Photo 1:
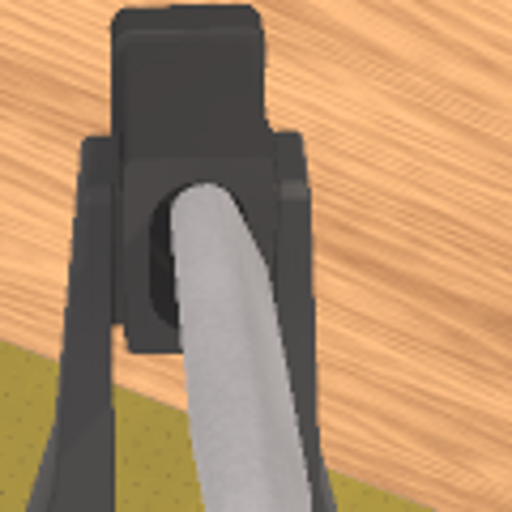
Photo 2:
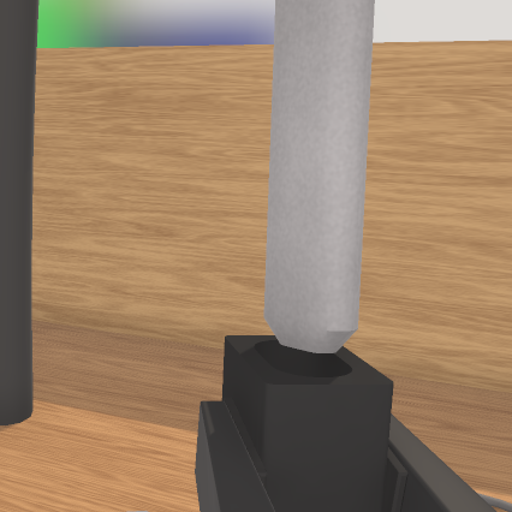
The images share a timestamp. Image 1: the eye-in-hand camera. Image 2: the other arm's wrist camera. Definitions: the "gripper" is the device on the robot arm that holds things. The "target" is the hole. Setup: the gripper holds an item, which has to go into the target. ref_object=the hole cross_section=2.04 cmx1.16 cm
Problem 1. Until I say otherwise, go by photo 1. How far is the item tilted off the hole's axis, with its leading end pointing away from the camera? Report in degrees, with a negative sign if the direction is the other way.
4.0

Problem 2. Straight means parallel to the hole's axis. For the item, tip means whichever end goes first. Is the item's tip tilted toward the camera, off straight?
No.

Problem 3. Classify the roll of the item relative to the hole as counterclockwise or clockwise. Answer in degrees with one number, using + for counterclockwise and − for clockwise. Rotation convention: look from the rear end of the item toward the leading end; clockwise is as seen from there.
26.7

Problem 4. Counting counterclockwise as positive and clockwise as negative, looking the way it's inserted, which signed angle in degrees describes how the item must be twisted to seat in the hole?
-26.7°

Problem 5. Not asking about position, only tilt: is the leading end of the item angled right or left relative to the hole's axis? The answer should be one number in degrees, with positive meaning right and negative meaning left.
-0.7

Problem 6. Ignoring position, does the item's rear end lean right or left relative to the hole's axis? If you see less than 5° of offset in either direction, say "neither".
neither

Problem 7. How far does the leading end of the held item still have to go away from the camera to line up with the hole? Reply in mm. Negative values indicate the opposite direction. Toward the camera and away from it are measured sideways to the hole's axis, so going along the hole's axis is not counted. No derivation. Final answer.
3.4

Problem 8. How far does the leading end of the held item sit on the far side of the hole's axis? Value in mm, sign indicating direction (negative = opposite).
-3.4
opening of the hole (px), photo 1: [197, 259]
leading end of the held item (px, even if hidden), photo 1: [217, 233]
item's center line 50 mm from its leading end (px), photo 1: [246, 435]
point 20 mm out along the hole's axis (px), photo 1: [205, 342]
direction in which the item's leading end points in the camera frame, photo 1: [0.04, -0.56, 0.83]
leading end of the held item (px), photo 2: [307, 347]
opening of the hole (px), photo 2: [300, 357]
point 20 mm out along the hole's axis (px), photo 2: [308, 226]
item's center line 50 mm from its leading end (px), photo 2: [322, 19]
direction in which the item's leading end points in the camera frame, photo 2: [-0.01, 0.99, 0.11]
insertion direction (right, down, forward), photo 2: [0.00, 0.98, 0.18]
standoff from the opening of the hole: 0.5 mm
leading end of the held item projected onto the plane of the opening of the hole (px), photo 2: [307, 350]
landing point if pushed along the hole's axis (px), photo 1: [217, 231]
